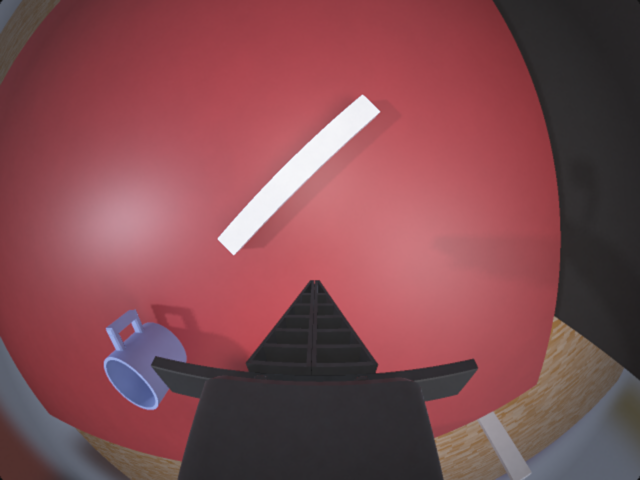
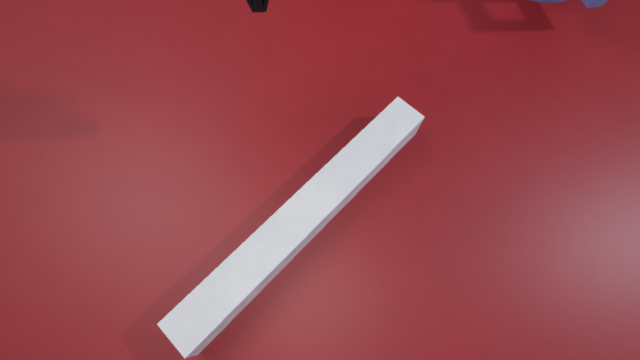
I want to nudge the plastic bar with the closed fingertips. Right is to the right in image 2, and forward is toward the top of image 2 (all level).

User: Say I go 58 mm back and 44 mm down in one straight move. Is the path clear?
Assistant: Yes.
